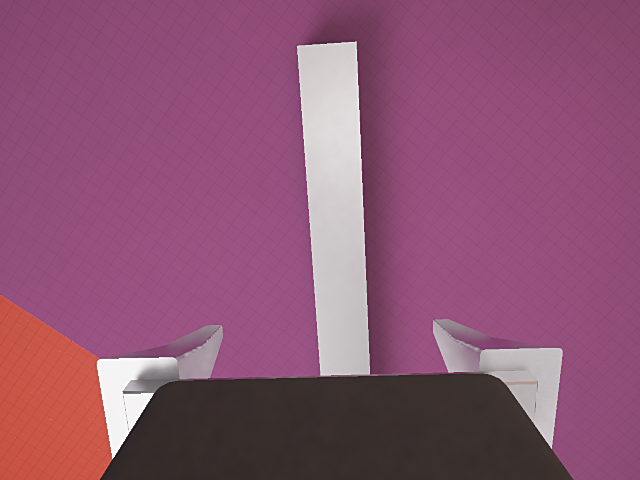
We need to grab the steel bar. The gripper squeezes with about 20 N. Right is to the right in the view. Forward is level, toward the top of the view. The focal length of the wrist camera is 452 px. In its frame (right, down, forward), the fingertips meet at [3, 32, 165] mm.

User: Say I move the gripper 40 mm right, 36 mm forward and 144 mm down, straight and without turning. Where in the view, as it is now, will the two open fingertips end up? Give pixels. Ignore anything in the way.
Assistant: [328, 183] and [445, 179]

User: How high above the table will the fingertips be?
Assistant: -7 mm

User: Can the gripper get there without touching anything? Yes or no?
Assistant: No

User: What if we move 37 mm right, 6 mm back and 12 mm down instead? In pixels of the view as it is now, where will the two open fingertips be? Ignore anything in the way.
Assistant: [324, 331] and [519, 326]

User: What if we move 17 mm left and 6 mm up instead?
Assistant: [169, 338] and [387, 332]
